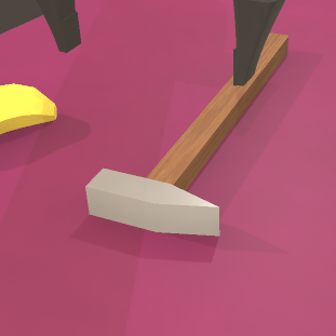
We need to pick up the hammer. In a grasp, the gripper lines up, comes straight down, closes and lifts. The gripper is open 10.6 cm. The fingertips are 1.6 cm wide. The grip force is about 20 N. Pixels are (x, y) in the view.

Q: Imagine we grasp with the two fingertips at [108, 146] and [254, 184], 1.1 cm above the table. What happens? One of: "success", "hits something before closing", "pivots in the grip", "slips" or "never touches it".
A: success
